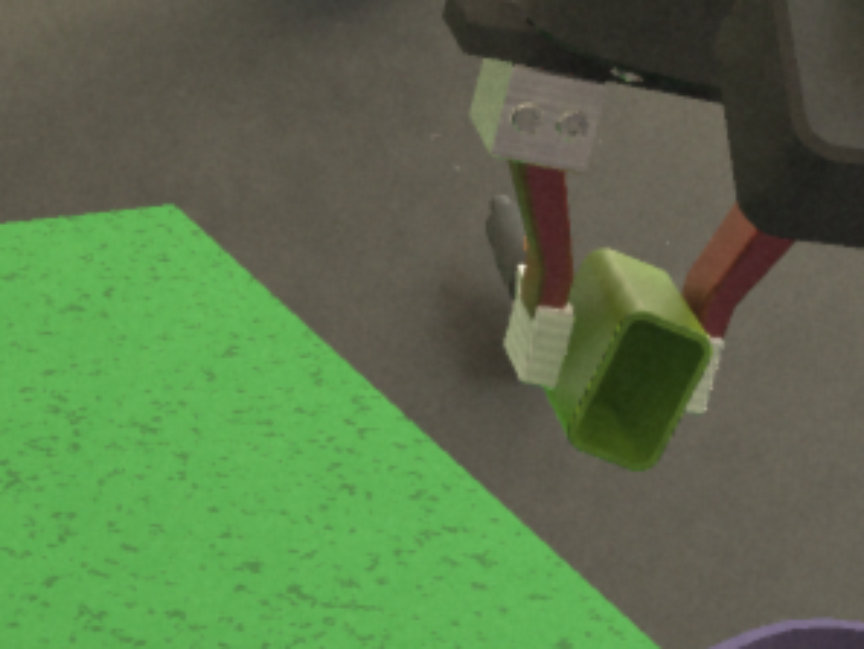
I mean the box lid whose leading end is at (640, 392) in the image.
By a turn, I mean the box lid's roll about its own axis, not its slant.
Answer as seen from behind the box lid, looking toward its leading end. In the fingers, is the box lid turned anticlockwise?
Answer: yes
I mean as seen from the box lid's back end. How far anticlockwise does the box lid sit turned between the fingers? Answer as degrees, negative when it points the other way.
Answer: 11
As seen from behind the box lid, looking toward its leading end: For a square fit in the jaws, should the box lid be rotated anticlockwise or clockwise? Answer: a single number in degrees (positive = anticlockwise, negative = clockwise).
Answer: -11
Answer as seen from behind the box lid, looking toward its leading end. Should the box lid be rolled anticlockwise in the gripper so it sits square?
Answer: no
